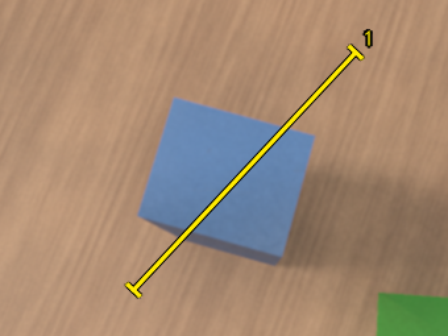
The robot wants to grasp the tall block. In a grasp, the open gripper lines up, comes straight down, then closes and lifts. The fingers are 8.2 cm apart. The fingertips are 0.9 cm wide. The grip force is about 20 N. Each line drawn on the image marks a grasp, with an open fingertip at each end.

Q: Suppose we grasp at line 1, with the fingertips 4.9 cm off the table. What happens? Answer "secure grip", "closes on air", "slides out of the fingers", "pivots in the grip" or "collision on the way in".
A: secure grip
